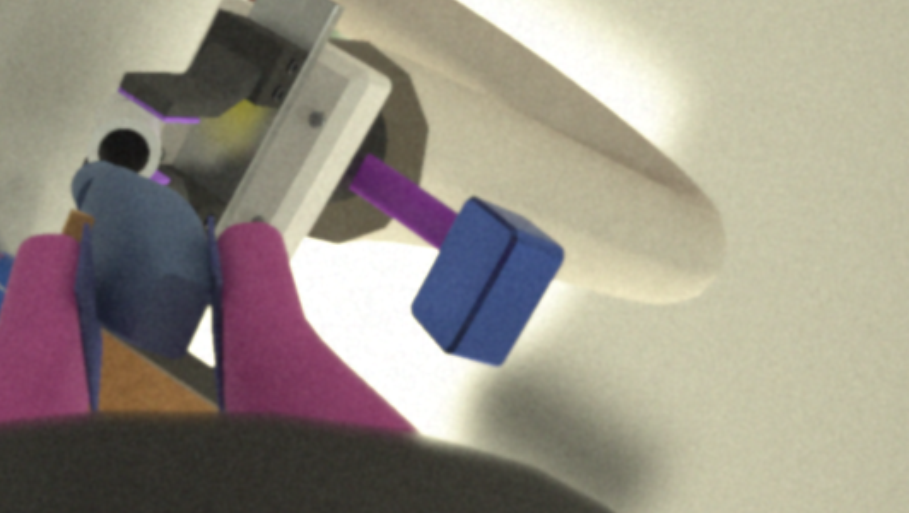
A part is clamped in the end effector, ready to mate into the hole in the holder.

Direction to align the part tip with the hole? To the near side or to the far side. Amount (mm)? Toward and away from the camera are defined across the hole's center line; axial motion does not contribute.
Near side, 1 mm

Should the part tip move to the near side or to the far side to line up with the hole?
Near side

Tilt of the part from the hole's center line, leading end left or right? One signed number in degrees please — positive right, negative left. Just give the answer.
-7

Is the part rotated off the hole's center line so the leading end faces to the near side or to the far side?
Far side
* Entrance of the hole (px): (123, 153)
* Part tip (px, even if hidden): (97, 187)
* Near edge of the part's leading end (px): (100, 162)
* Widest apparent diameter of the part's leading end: 51 px
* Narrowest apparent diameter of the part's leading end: 50 px
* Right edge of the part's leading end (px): (122, 190)
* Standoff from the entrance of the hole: 21 mm
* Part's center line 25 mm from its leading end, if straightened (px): (88, 240)
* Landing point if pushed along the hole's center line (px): (103, 153)
